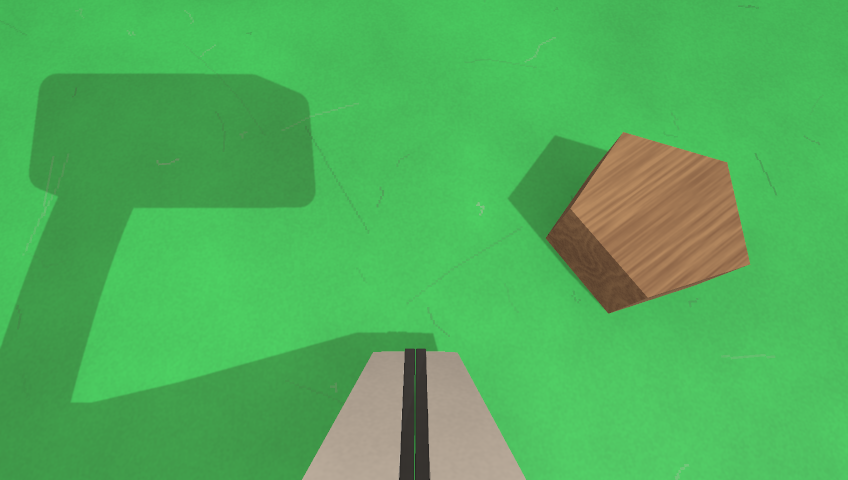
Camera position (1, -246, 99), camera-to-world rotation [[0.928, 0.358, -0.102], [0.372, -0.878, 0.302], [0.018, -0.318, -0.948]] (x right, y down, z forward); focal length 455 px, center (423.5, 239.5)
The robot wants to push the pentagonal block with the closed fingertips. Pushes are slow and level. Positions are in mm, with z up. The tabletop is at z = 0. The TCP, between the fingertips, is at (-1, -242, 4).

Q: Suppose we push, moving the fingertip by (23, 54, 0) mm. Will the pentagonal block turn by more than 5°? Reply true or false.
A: true

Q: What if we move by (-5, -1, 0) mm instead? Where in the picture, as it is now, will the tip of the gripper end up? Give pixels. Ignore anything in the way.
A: (387, 366)
